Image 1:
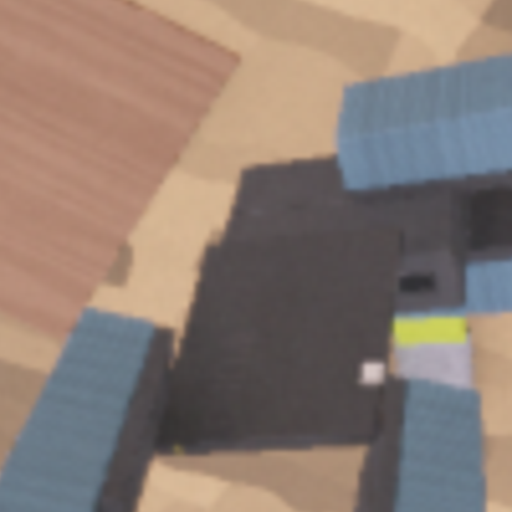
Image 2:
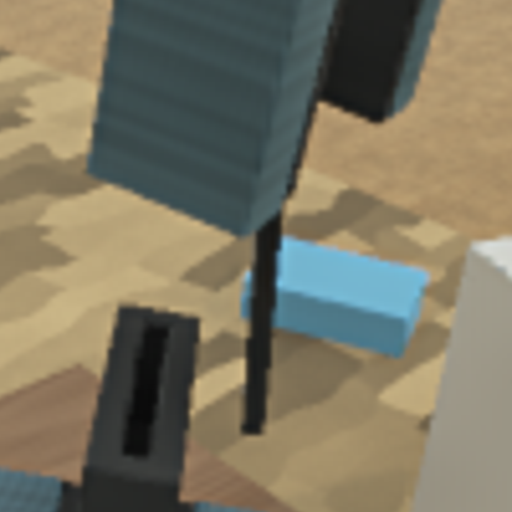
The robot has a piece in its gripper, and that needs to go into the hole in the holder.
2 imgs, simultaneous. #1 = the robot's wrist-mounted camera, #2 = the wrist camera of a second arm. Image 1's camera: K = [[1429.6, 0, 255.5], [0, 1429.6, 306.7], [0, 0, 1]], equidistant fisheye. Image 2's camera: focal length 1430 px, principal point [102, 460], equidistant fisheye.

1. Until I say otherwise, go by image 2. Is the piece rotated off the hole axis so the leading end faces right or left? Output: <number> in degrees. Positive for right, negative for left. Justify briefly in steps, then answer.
Leading end at [255, 372]
10 mm back along its center line: [262, 282]
If it were straight, that would be at [274, 285]
The difference has a component of 11.4 px left
At about 10.41 px/mm, that's 11.4 / 10.41 = 1.1 mm
Its rear end leans asin(1.1 / 10) = 6° that way, so its leading end points right
Final answer: +6

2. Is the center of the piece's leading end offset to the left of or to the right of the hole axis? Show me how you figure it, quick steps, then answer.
Leading end at [255, 372], hole at [147, 383]
Gap along the axis ≈ 2.7 mm
Pushed straight in, it lands at [250, 394]
Its miss has a component of 103.1 px right
Scale that way ≈ 9.99 px/mm
Offset = 103.1 / 9.99 = 10.3 mm
Final answer: Right

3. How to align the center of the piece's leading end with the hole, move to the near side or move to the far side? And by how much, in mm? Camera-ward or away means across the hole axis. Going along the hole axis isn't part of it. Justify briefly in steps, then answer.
Image 2: leading end at [255, 372], hole at [147, 383]
Image 1: leading end at [304, 239], hole at [336, 293]
Let g be the gap along the axis, d the offset away from image 2's camera, and s the offset to the right in image 2
s ≈ 10.3 mm
In image 2 it looks 2.9 mm out along the axis: 0.84 g + 0.54 d - 0.02 s = 2.9
In image 1 it looks -4.8 mm across the axis (right is positive): -0.95 d - 0.3 s = -4.8
Solving: g = 2.5 mm, d = 1.8 mm
Final answer: 1.8 mm to the near side

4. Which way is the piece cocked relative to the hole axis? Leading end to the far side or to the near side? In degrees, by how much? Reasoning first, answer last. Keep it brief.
If it were straight, the piece would be seen about 59° from end-on
It's seen about 61° from end-on
Its rear end leans 61 - 59 = 2° to the far side, so its leading end points to the near side
Final answer: 2 degrees to the near side

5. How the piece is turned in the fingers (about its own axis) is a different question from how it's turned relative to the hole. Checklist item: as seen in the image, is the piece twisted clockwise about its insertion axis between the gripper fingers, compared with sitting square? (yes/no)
No
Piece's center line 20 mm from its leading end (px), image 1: [279, 362]
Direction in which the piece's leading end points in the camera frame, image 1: [0.16, -0.70, 0.70]
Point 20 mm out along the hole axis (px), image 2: [177, 204]
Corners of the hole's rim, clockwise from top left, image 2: [146, 321], [169, 325], [149, 456], [122, 452]
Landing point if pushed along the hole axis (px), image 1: [307, 226]

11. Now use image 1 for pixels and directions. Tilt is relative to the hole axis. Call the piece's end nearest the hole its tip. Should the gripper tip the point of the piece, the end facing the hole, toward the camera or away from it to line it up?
Away from it
